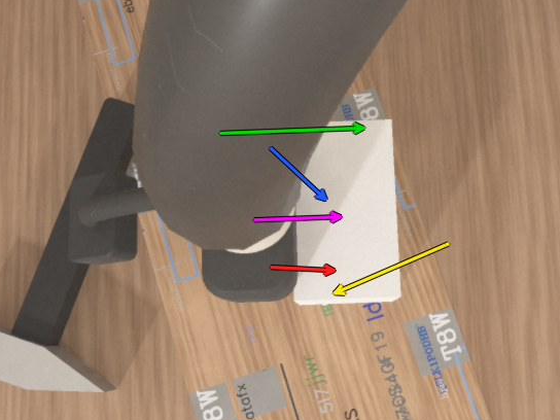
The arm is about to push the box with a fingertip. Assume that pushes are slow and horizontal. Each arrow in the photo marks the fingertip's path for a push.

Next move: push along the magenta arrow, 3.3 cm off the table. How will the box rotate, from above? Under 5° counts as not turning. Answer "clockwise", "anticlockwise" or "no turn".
no turn
